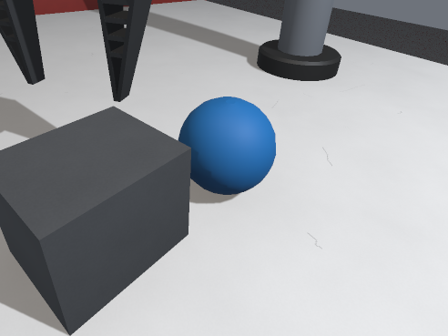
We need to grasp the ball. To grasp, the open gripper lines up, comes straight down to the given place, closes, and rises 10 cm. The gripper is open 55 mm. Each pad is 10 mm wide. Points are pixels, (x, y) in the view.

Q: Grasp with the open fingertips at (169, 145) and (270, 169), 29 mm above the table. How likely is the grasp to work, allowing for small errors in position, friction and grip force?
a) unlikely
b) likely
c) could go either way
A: c
